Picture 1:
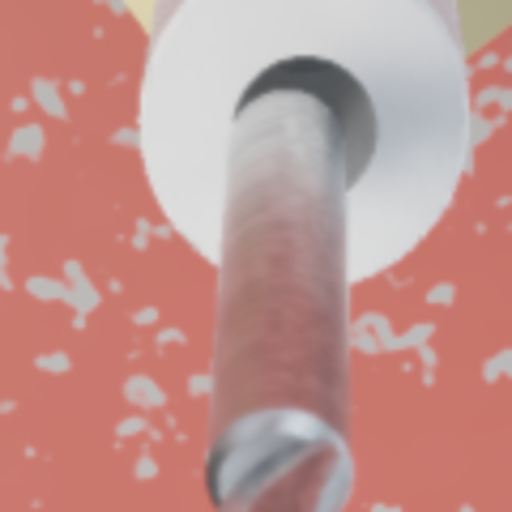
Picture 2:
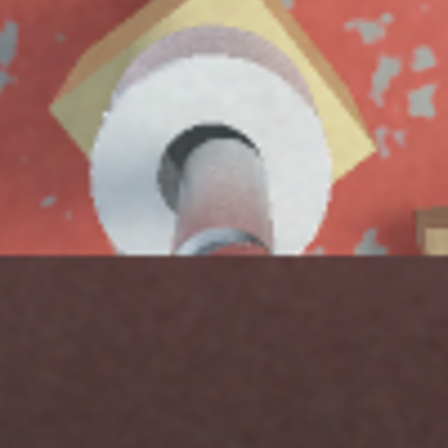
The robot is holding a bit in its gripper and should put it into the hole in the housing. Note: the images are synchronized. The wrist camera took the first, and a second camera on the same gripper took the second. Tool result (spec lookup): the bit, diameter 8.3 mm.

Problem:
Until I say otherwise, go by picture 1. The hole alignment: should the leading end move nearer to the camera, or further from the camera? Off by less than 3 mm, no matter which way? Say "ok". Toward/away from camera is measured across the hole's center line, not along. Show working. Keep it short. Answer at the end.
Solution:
Leading end at [286, 147], hole at [304, 133]
Gap along the axis ≈ 2.2 mm
Pushed straight in, it lands at [286, 133]
Its miss has a component of 0.2 px further from the camera
Scale that way ≈ 14.5 px/mm
Offset = 0.2 / 14.5 = 0.0 mm
Answer: ok
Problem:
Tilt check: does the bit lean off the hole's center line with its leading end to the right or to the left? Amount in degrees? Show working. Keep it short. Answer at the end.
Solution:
Leading end at [286, 147]
30 mm back along its center line: [281, 371]
If it were straight, that would be at [281, 371]
The difference has a component of 0.1 px to the right
At about 16.72 px/mm, that's 0.1 / 16.72 = 0.0 mm
Its rear end leans asin(0.0 / 30) = 0° that way
Answer: 0 degrees
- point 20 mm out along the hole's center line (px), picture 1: [303, 271]
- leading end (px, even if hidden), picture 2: [223, 179]
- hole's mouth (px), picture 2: [211, 175]
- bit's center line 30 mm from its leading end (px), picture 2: [223, 248]
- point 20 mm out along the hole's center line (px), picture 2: [209, 217]
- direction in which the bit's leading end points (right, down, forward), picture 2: [0.00, -0.11, 0.99]
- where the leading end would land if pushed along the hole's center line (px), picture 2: [223, 175]
